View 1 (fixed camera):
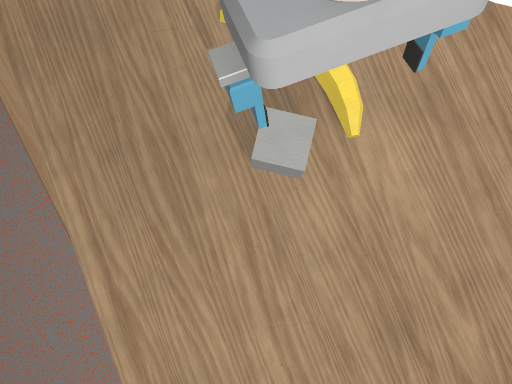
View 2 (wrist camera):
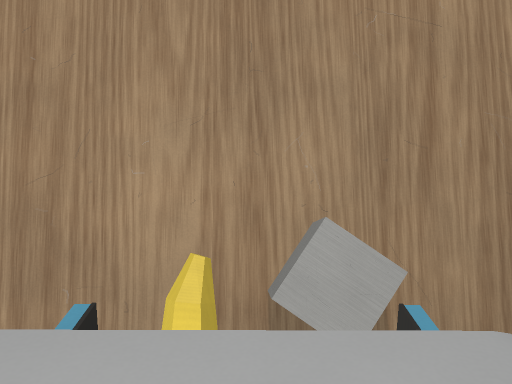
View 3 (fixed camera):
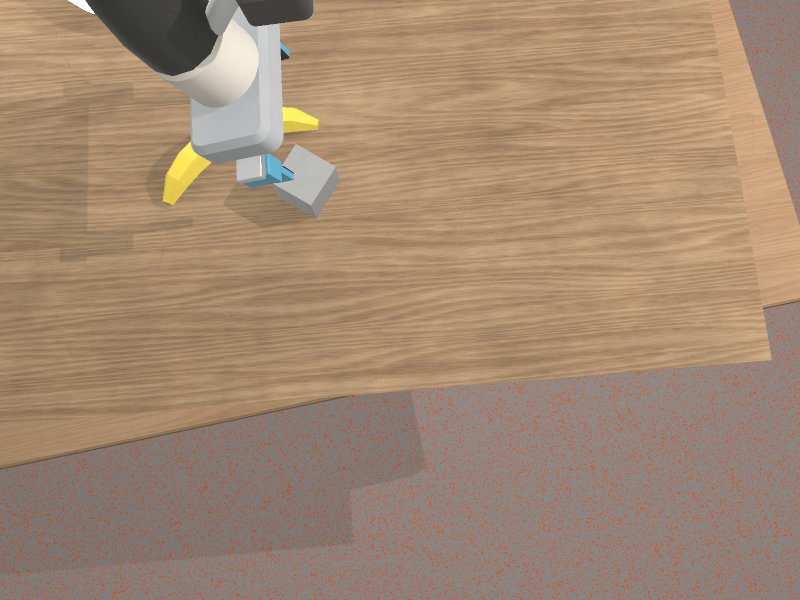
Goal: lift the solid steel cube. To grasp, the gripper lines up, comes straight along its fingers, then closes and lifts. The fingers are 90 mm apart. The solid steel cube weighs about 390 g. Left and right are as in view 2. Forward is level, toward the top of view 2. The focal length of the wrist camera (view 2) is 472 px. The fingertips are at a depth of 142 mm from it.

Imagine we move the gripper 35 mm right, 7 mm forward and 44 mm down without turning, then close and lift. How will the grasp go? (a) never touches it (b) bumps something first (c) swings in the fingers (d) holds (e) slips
d

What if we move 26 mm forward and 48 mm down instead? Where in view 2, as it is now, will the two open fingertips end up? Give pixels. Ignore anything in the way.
[138, 240] and [357, 241]

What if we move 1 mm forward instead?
[98, 320] and [396, 321]
